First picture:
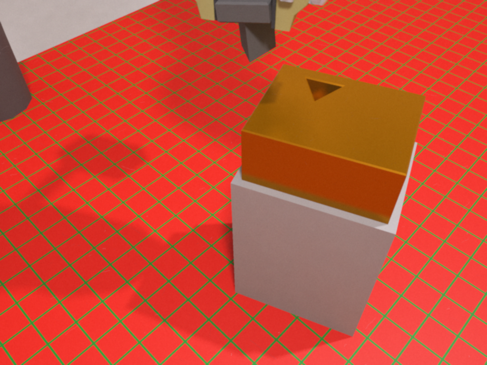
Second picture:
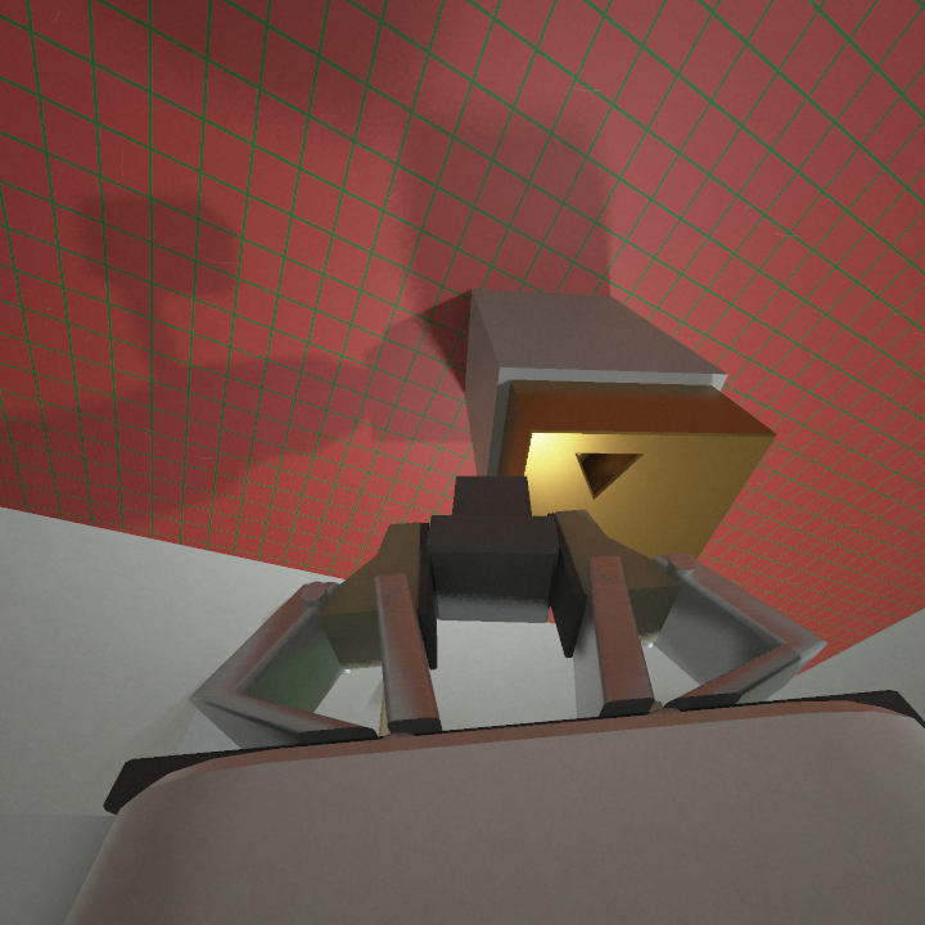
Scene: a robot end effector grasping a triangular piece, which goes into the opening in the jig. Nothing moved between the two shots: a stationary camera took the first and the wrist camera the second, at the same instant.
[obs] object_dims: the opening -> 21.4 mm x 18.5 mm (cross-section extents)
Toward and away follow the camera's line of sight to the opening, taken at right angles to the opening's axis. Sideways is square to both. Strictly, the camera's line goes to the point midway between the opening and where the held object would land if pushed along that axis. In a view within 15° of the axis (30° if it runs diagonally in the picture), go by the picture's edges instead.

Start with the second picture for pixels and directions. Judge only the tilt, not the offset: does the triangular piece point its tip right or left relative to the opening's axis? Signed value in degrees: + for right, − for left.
6

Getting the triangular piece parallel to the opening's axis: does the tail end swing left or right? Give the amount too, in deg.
right, 6°

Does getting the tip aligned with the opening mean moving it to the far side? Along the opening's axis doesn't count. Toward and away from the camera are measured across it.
yes

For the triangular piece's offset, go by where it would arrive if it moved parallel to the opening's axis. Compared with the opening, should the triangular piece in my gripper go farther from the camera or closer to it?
It should go farther from the camera.

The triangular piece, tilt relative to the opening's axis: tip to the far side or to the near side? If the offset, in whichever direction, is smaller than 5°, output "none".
none

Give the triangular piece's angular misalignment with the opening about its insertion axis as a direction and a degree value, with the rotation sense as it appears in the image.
anticlockwise 6 deg

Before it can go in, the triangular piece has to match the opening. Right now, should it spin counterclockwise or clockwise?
clockwise

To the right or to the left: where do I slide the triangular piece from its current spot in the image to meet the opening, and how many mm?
To the right, 36 mm

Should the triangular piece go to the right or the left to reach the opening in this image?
The right

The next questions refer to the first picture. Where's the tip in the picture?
[255, 51]

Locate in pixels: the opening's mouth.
[321, 87]

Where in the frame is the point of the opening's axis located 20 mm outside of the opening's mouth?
[325, 56]

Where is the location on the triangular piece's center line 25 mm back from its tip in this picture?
[250, 8]

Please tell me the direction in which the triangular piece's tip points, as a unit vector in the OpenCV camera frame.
[0.12, 0.69, 0.71]

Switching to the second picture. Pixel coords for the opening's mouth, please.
[604, 469]

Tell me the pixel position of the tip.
[491, 491]

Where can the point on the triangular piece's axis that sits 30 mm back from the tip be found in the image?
[491, 573]

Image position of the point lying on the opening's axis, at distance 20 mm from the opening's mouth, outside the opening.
[627, 510]

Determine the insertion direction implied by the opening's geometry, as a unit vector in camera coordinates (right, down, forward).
[-0.06, -0.60, 0.80]

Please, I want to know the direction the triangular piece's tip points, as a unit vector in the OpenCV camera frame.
[0.06, -0.59, 0.80]

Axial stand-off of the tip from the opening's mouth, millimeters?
13 mm

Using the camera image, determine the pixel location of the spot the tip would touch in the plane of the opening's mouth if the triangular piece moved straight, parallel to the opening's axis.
[486, 466]

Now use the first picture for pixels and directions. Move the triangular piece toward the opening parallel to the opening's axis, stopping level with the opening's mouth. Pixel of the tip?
[255, 70]
